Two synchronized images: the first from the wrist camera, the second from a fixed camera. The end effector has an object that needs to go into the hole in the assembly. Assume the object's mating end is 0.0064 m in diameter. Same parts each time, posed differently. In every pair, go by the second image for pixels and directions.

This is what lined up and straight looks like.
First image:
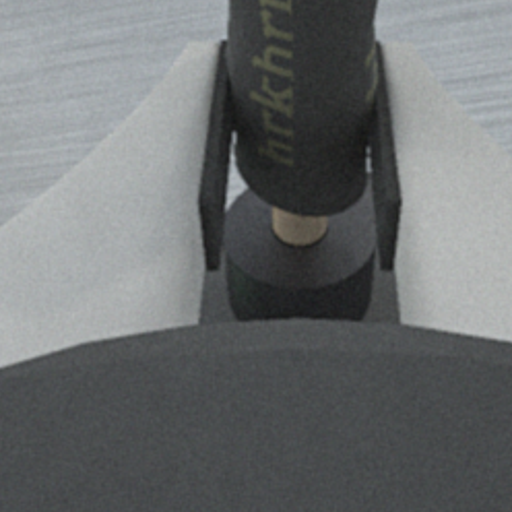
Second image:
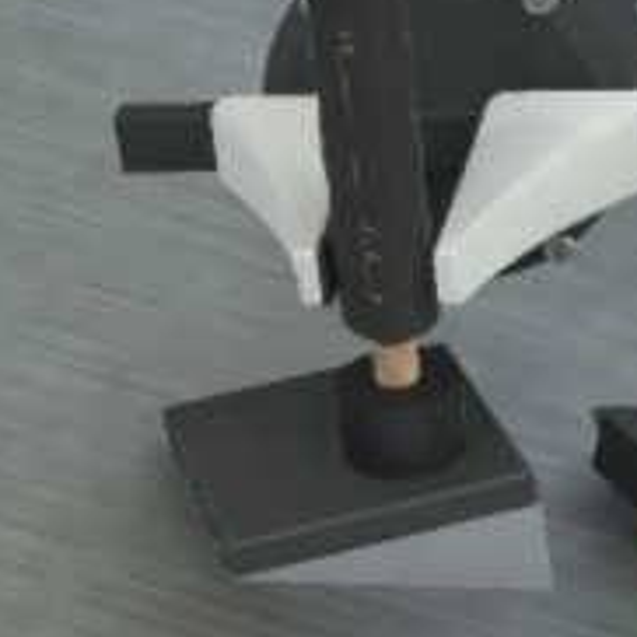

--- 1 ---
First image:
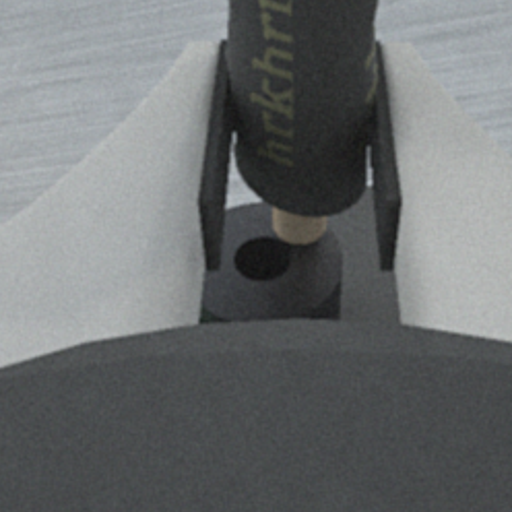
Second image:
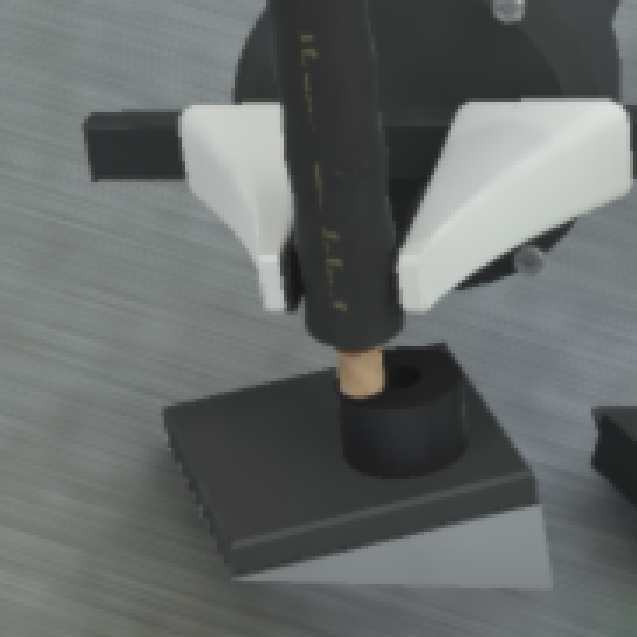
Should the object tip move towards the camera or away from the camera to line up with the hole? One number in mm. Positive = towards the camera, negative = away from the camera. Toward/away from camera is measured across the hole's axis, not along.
-3
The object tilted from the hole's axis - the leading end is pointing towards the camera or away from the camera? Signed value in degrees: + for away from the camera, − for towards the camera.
-1
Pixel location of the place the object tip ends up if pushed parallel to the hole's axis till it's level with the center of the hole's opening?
(362, 392)
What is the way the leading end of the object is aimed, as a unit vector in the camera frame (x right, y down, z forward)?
[0.11, 0.85, 0.51]

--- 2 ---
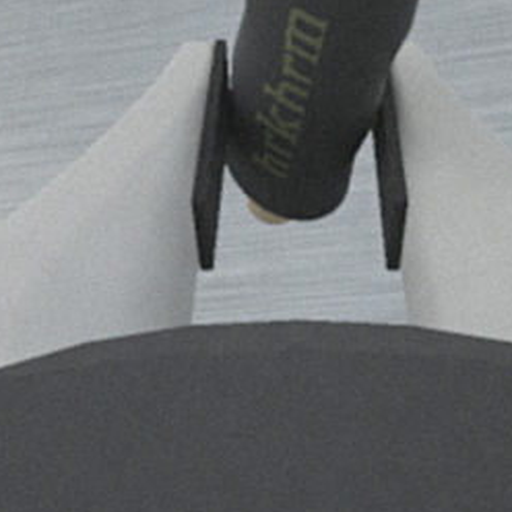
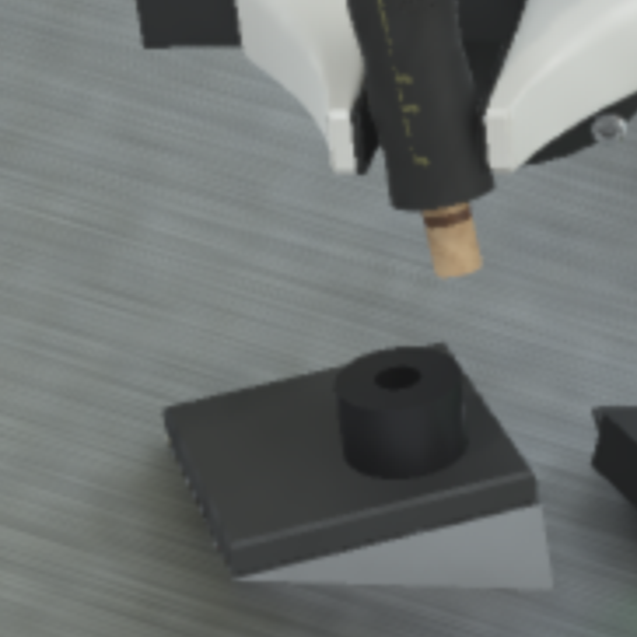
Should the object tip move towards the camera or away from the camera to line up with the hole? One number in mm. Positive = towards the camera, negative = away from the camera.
-21
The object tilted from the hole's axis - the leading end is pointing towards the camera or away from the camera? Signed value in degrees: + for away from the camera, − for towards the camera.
-14
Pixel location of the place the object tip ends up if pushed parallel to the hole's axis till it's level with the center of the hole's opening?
(476, 444)
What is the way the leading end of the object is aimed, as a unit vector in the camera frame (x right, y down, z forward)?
[0.22, 0.93, 0.30]

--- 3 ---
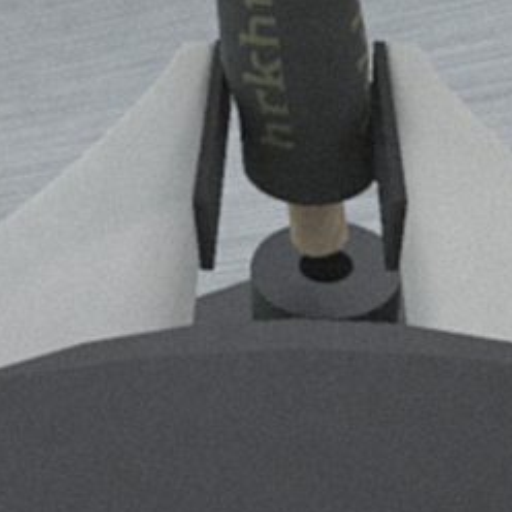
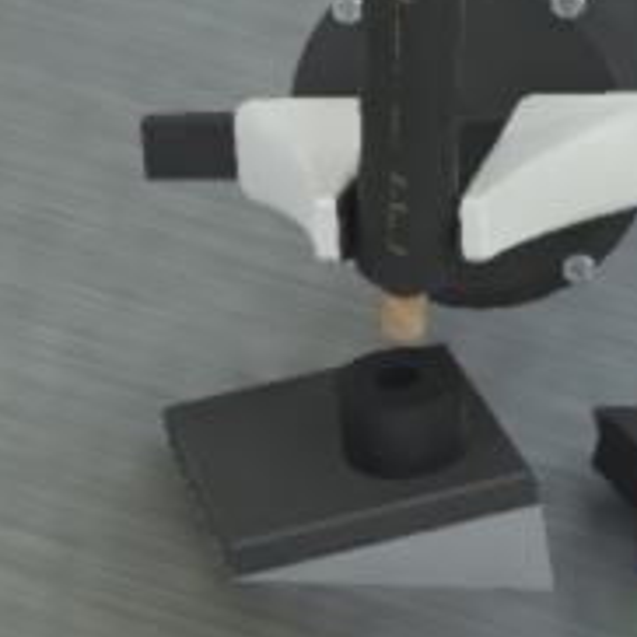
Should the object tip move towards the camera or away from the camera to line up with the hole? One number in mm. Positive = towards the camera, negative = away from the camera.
+3
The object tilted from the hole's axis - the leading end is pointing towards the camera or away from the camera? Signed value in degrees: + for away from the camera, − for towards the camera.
+2
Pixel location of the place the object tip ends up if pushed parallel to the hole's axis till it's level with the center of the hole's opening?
(407, 367)
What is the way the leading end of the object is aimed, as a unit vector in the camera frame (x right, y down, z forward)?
[-0.01, 0.83, 0.56]

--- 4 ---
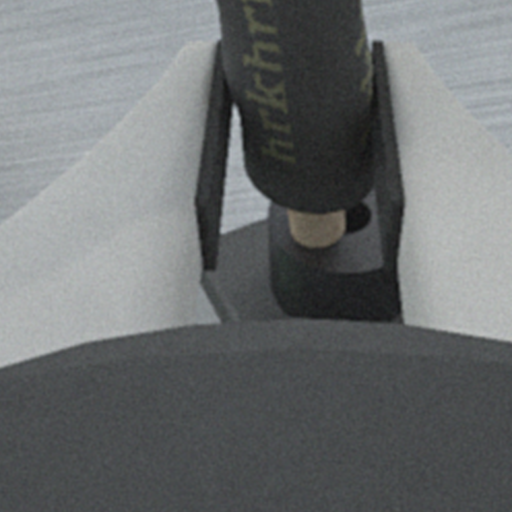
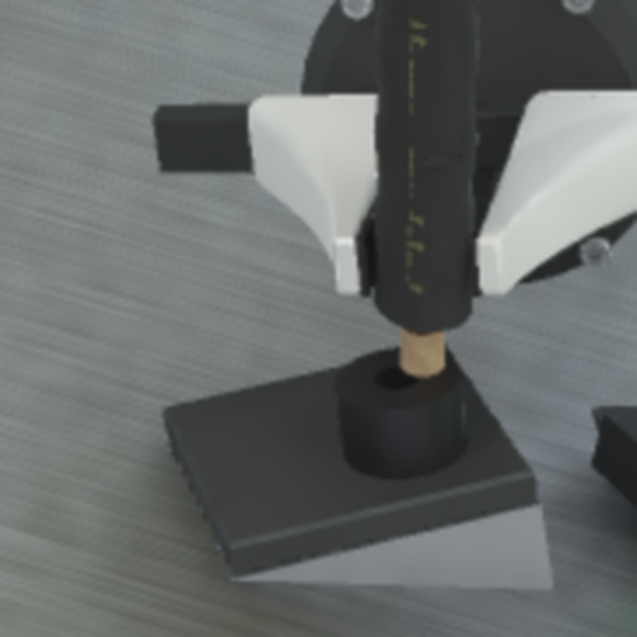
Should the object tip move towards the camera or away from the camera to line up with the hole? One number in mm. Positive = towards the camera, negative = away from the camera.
+2
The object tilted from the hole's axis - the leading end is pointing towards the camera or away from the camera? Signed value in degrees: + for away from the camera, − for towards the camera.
+2
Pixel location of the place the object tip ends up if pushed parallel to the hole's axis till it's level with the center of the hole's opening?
(422, 368)
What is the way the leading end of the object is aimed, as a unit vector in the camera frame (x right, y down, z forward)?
[0.01, 0.83, 0.56]

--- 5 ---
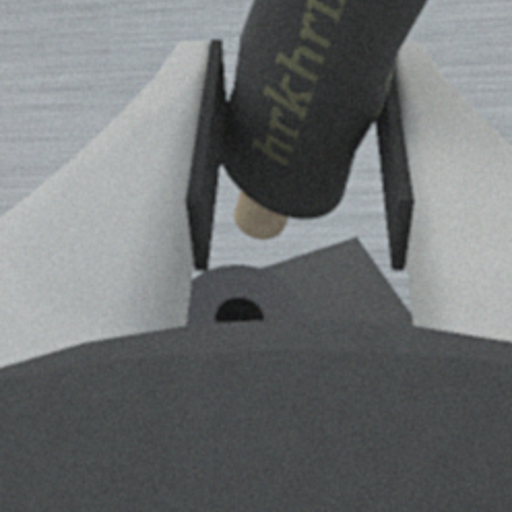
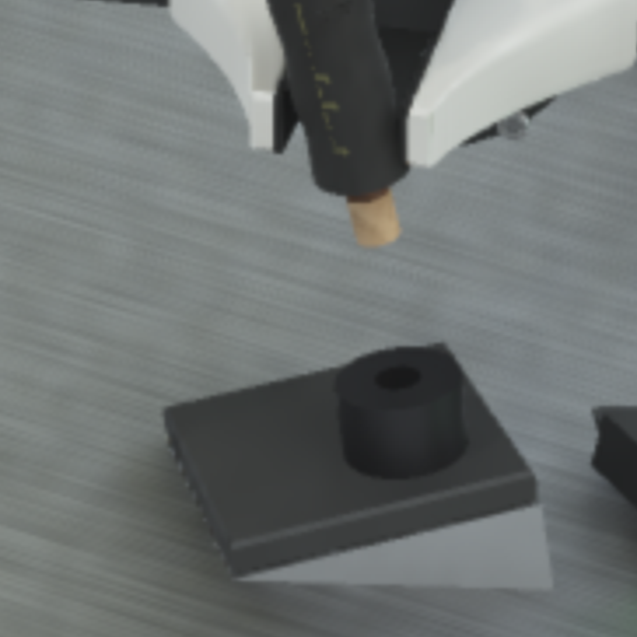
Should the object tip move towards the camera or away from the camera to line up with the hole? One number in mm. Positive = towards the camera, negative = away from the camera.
+2
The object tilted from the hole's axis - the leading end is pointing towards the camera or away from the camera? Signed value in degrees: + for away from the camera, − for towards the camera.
-2
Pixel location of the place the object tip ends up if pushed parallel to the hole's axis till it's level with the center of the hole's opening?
(394, 372)
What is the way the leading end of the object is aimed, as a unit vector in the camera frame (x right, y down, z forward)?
[0.23, 0.84, 0.49]
